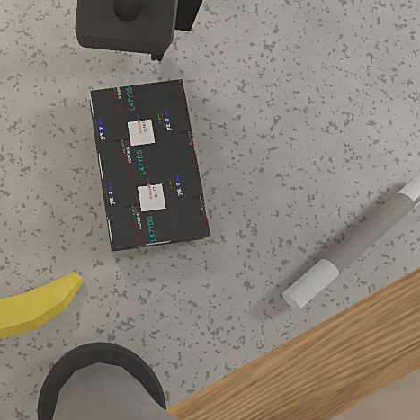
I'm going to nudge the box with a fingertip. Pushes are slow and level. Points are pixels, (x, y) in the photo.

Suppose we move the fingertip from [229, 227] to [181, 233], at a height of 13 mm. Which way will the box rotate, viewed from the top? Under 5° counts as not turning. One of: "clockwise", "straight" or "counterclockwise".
clockwise
